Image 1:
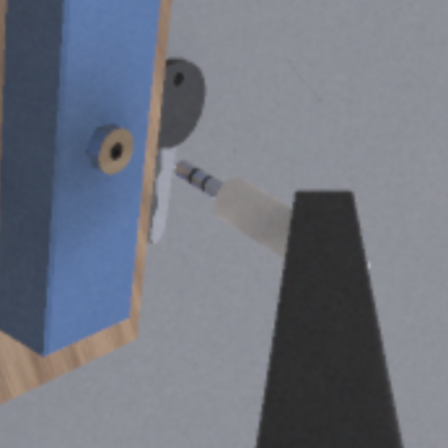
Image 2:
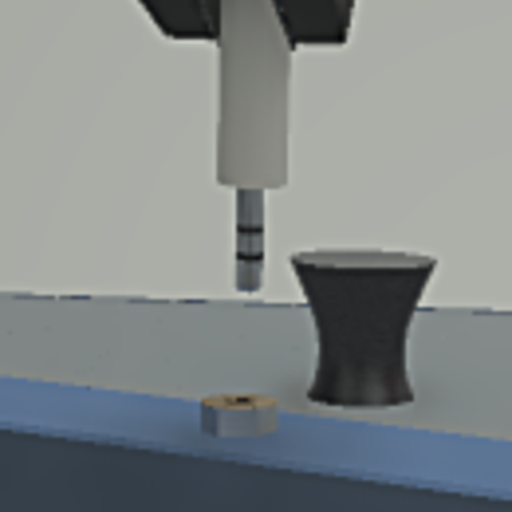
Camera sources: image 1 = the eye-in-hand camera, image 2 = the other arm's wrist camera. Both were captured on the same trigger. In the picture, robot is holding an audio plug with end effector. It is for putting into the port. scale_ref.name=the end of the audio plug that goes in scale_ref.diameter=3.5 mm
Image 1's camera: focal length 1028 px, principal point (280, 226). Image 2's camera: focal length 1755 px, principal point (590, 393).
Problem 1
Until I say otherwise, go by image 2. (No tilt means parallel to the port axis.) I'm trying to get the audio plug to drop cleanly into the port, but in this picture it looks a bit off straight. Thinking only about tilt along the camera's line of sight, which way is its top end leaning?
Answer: Toward the camera
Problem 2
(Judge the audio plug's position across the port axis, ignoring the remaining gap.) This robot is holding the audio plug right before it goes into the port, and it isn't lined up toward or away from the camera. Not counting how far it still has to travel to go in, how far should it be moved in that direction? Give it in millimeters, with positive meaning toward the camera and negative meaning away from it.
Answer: +3 mm
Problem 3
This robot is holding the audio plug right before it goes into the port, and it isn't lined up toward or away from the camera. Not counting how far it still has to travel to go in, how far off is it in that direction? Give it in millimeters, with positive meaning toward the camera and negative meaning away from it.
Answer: -3 mm
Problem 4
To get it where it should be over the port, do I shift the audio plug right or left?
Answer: left
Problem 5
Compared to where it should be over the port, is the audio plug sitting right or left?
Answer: right
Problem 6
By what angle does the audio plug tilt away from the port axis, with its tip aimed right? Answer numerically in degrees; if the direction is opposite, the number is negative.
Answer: -1
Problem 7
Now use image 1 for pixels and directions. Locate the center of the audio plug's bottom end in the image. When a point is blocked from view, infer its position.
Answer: (179, 166)
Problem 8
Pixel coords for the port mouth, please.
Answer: (116, 151)
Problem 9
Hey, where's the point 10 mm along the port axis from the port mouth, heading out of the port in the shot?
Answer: (152, 167)
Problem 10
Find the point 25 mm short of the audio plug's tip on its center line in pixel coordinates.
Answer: (272, 223)
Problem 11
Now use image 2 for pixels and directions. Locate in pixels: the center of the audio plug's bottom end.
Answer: (248, 290)
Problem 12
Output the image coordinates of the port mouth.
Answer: (239, 401)
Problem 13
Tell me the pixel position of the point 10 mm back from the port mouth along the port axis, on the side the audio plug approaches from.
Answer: (240, 324)
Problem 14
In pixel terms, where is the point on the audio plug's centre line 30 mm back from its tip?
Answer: (255, 54)
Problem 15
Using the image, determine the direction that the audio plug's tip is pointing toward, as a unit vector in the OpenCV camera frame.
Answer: [-0.09, 0.95, 0.29]
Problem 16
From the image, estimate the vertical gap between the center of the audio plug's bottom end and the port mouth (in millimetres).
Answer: 14 mm
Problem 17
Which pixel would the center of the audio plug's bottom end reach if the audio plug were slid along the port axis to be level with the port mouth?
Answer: (247, 396)
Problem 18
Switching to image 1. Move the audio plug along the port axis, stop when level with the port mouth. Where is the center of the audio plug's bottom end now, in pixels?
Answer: (128, 144)
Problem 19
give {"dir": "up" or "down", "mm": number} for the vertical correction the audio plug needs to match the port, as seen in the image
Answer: {"dir": "down", "mm": 2}
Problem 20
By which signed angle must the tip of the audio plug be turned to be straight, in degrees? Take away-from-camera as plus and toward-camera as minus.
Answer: -2°
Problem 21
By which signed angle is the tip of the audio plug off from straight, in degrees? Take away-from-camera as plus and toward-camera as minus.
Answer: +2°
